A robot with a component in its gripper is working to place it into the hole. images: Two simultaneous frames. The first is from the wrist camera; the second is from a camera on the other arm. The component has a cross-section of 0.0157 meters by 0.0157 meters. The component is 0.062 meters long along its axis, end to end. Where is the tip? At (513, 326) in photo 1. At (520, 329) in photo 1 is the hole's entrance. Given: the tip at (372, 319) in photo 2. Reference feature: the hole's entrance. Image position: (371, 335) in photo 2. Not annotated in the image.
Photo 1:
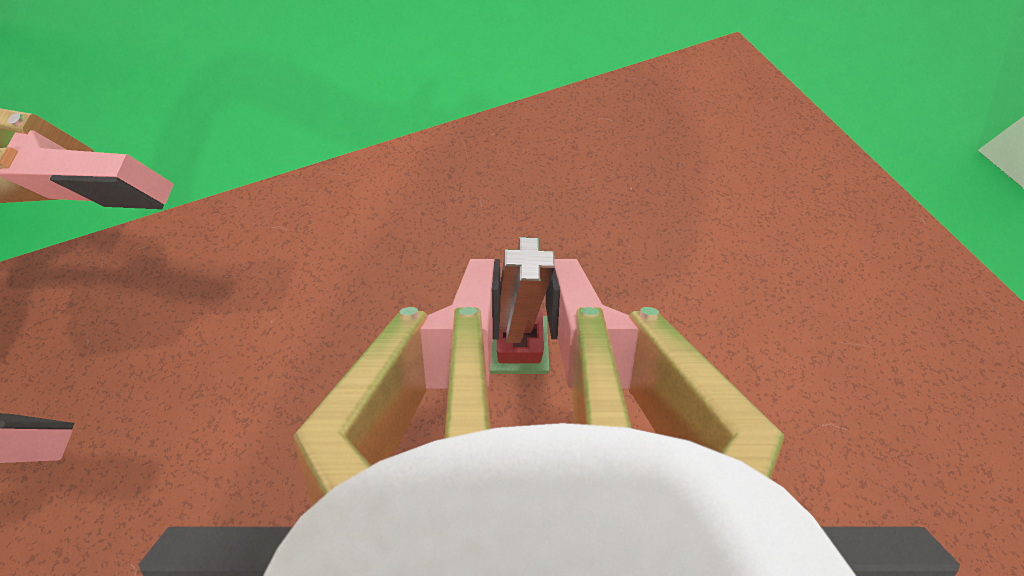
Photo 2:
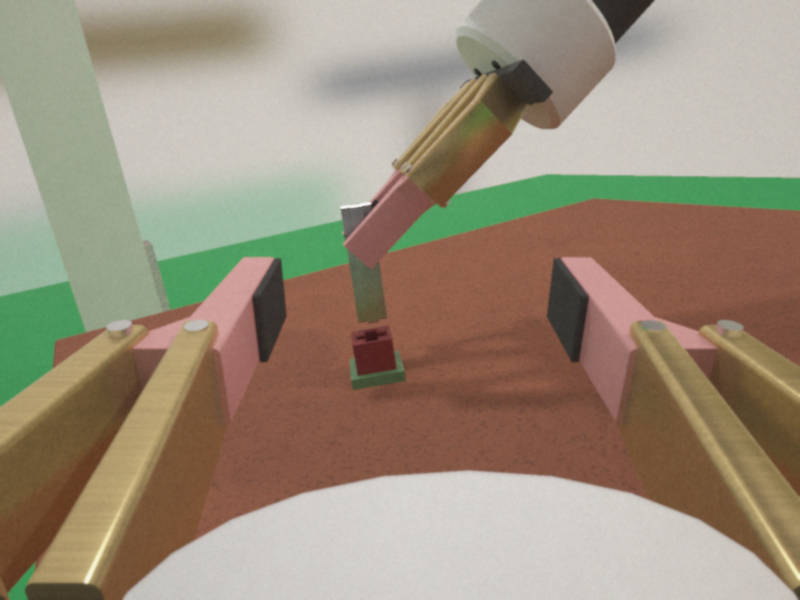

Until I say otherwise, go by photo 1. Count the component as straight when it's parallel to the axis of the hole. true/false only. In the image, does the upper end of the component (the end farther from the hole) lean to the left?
false

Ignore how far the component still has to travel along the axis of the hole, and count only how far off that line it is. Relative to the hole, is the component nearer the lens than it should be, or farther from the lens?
Nearer

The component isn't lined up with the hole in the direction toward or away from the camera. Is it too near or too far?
Too near

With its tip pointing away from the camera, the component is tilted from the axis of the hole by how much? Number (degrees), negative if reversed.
0.4
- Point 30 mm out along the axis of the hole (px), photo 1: (521, 303)
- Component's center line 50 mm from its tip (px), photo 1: (525, 274)
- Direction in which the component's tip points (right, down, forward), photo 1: [-0.08, 0.42, 0.90]
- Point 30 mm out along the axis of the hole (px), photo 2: (362, 283)
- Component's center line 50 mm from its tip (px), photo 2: (358, 227)
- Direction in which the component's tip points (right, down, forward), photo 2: [0.13, 0.96, 0.23]
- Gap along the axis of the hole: 10.1 mm
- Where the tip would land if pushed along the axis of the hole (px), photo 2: (375, 336)
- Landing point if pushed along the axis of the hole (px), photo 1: (513, 334)
